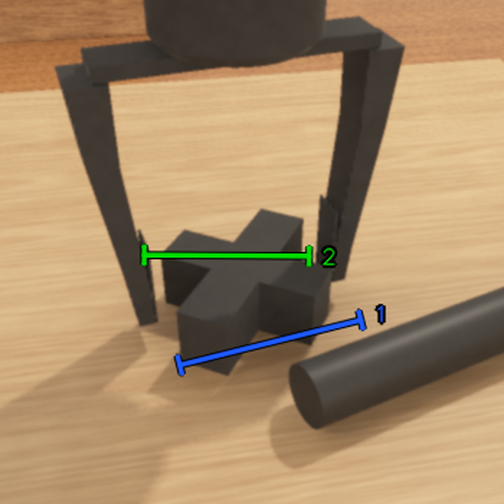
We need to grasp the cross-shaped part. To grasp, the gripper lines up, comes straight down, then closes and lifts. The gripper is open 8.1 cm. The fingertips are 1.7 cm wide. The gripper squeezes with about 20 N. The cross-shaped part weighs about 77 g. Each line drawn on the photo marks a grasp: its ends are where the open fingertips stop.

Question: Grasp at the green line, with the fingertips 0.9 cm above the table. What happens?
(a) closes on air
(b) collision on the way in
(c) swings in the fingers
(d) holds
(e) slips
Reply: d
